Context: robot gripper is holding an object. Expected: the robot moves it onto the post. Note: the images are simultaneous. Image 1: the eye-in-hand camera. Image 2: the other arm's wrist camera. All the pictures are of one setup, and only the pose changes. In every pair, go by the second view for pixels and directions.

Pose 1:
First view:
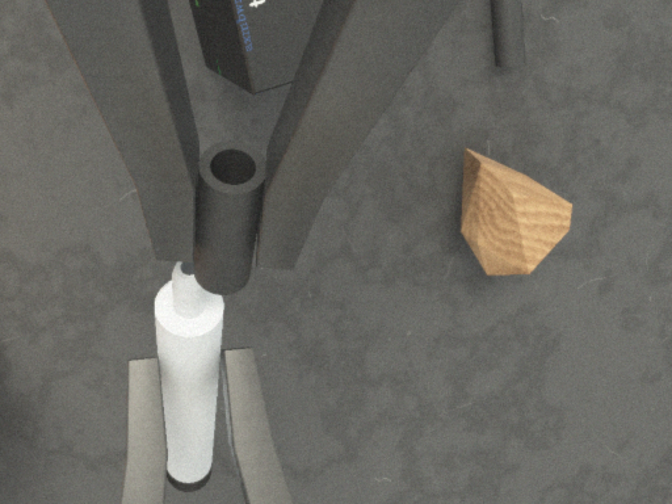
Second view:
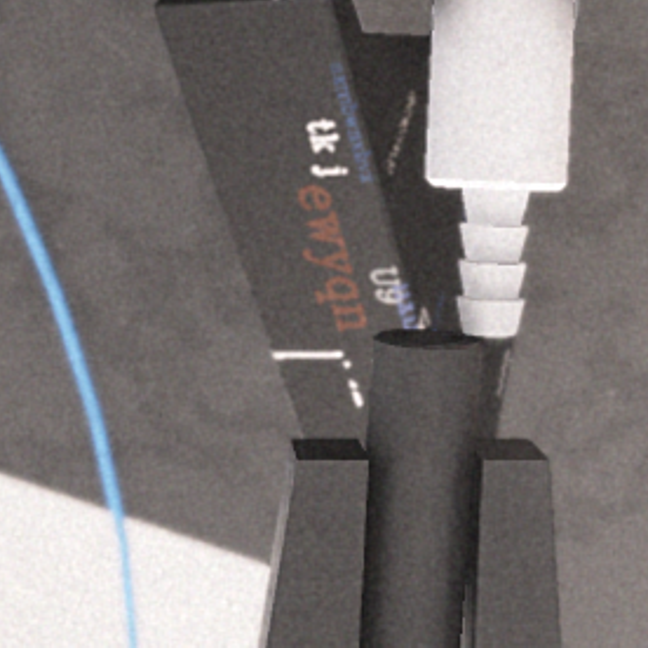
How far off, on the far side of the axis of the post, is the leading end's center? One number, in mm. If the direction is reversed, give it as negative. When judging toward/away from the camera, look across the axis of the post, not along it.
-1.4

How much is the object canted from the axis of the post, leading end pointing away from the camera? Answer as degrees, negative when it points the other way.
-2

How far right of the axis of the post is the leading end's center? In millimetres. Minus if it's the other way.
-5.1

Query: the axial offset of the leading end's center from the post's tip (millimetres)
0.3 mm

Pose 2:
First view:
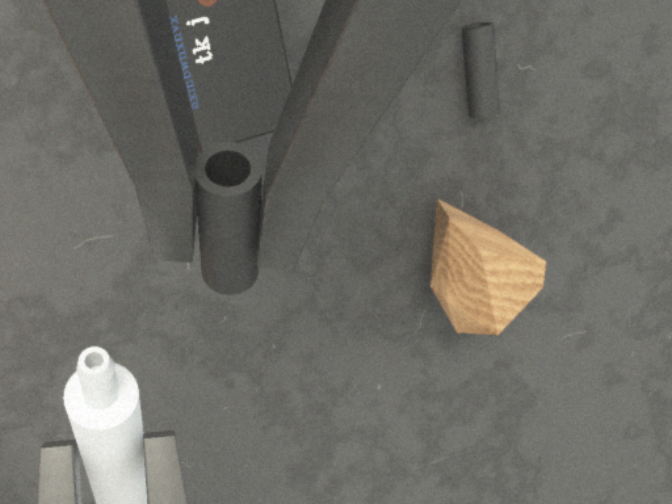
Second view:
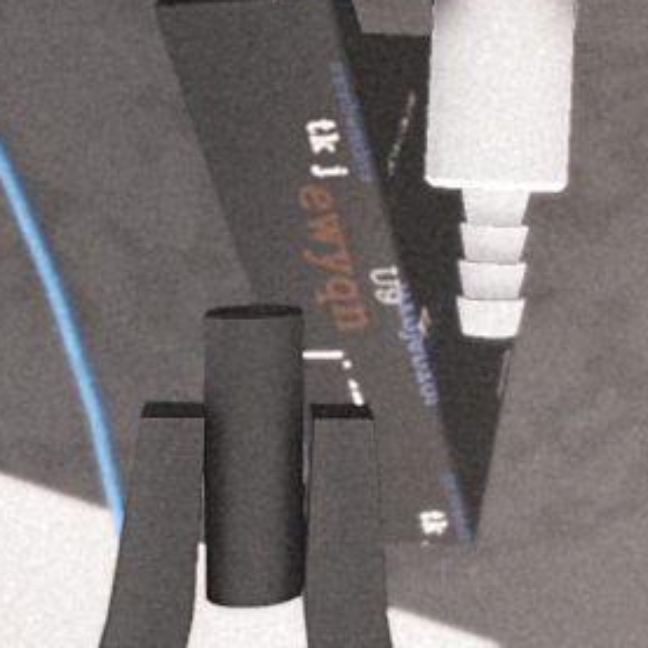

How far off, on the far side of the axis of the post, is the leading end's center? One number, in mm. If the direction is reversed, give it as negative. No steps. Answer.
+15.3

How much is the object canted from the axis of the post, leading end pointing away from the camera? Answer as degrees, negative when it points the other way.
0

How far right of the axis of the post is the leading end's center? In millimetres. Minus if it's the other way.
-20.8

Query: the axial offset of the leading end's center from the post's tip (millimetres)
0.4 mm

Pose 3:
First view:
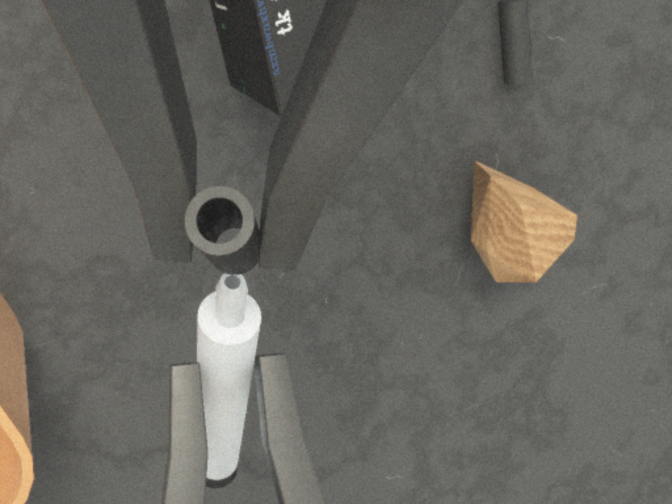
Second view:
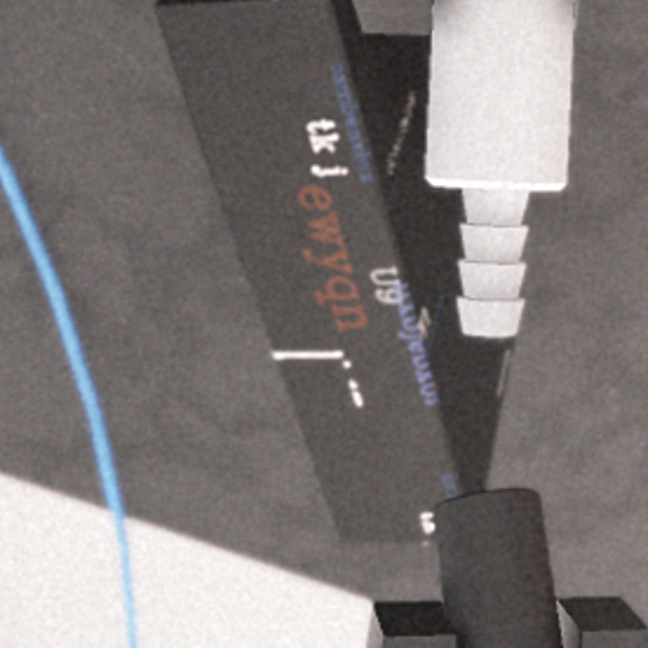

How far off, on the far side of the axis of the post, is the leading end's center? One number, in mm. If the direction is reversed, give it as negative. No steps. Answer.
-1.2

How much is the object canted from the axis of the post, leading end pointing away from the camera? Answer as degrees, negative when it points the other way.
+24

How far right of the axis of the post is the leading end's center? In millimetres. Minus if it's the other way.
+0.4

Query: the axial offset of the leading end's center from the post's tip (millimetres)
13.6 mm

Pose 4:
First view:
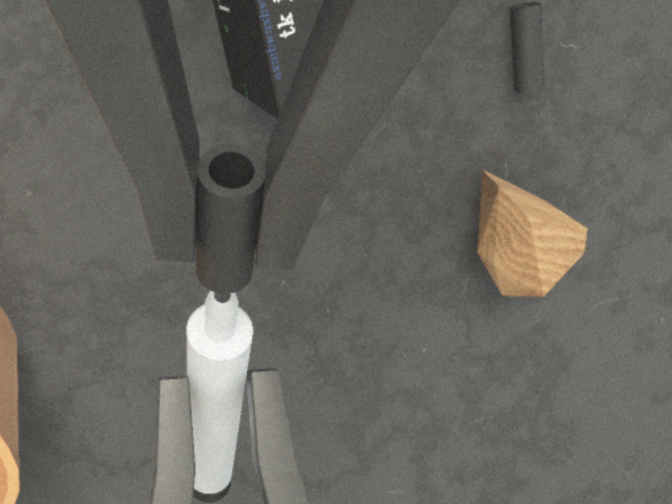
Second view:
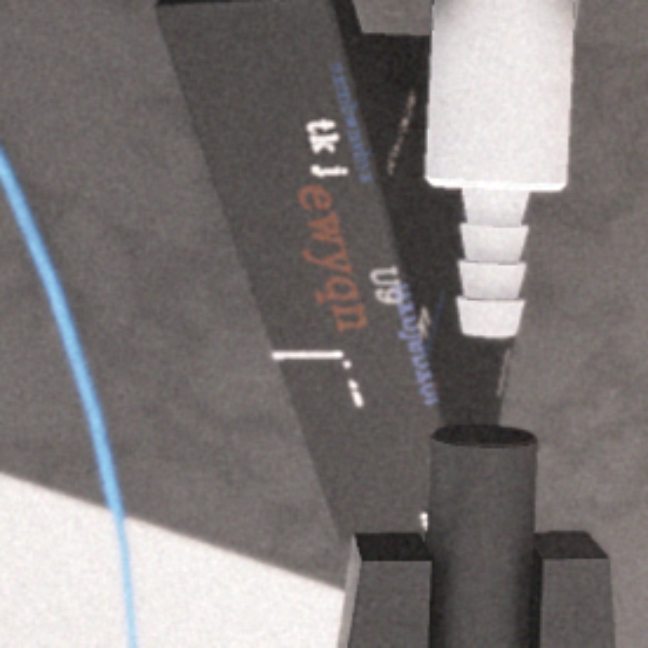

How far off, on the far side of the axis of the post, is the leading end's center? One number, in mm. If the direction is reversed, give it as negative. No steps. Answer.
0.0

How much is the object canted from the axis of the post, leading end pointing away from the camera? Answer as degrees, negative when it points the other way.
0

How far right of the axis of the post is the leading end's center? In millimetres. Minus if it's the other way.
0.0

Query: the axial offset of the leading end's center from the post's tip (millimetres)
8.4 mm

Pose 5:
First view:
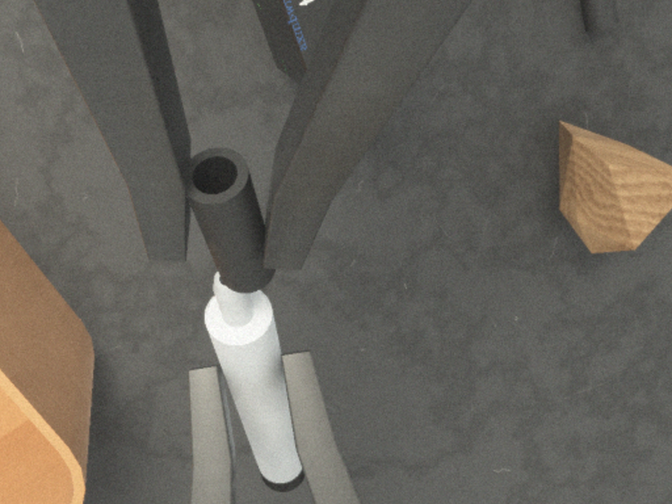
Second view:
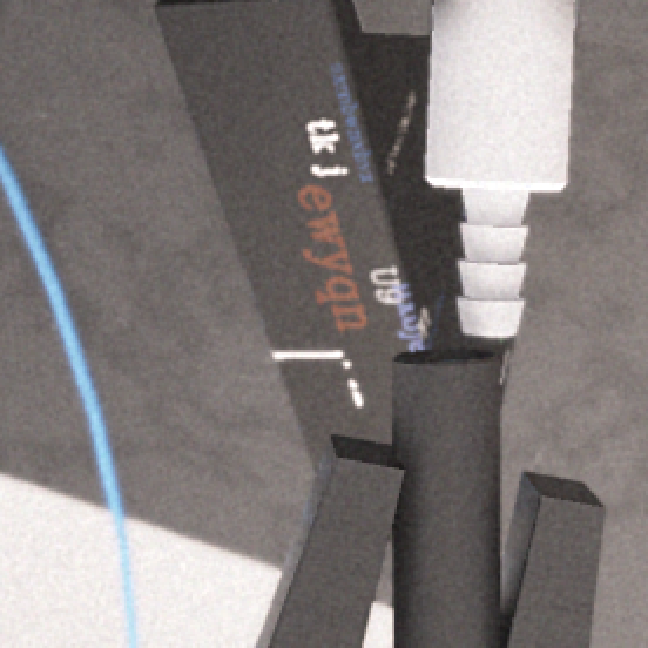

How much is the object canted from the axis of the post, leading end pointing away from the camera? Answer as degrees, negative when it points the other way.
+1

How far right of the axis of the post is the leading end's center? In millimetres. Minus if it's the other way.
-3.5

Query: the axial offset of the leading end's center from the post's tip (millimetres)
1.9 mm
